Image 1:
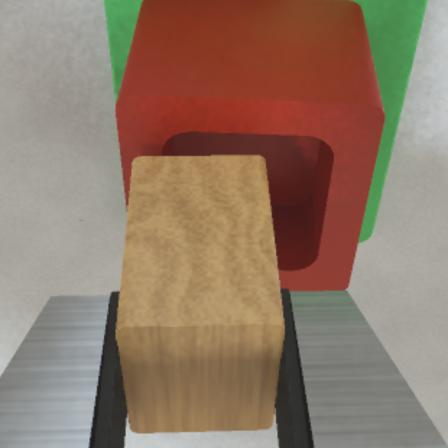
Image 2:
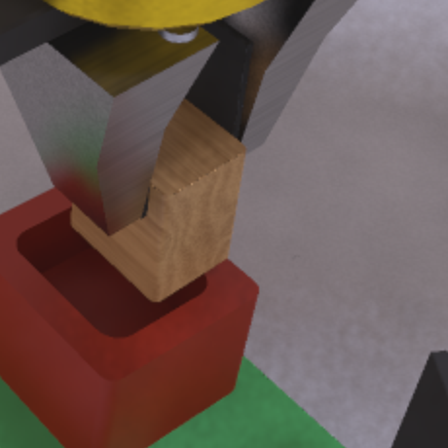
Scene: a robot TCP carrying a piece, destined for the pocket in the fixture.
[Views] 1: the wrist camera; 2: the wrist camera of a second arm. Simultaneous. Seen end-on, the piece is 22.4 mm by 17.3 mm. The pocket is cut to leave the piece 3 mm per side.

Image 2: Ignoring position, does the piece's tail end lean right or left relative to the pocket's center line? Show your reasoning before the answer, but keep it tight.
Leading end at (148, 239)
10 mm back along its center line: (152, 199)
If it were straight, that would be at (155, 197)
The difference has a component of 2.5 px left
At about 6.07 px/mm, that's 2.5 / 6.07 = 0.4 mm
Its tail end leans asin(0.4 / 10) = 2° that way, so its leading end points right
Answer: Left

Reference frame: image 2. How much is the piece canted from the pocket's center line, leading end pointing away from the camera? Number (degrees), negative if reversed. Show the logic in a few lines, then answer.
If it were straight, the piece would be seen about 45° from end-on
It's seen about 41° from end-on
Its tail end leans 45 - 41 = 4° toward the camera, so its leading end points away from the camera
Answer: 4

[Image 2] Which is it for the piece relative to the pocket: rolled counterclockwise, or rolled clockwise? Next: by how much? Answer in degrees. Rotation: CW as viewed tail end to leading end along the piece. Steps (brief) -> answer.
Across its leading end, its midline runs from (106, 200) to (193, 279)
Matched to the pocket, that would run from (106, 200) to (193, 279)
So it's rolled about 0°
Answer: 0°

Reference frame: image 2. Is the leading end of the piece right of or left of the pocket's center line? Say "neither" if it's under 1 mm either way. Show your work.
Leading end at (148, 239), pocket at (110, 261)
Gap along the axis ≈ 3.7 mm
Pushed straight in, it lands at (146, 254)
Its miss has a component of 34.1 px right
Scale that way ≈ 5.85 px/mm
Offset = 34.1 / 5.85 = 5.8 mm
Answer: Right

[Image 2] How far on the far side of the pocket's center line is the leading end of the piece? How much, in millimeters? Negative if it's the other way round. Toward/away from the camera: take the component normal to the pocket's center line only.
3.3

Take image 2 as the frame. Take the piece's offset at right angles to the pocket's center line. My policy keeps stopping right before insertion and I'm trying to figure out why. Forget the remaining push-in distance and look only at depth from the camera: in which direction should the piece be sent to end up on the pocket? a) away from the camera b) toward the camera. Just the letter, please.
b
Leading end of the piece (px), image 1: (199, 214)
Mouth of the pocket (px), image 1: (245, 207)
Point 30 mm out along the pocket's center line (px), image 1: (240, 402)
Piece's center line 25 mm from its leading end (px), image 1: (201, 378)
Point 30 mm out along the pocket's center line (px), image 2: (128, 131)
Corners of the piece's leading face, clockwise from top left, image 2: (68, 222), (142, 179), (231, 255), (154, 304)
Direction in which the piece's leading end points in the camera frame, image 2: [0.03, 0.74, 0.67]
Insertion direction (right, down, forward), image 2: [-0.02, 0.78, 0.63]
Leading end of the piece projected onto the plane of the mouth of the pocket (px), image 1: (201, 195)

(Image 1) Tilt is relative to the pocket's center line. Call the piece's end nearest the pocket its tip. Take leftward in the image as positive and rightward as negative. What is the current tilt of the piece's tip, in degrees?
4°

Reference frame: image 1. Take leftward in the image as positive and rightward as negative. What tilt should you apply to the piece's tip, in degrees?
-4°
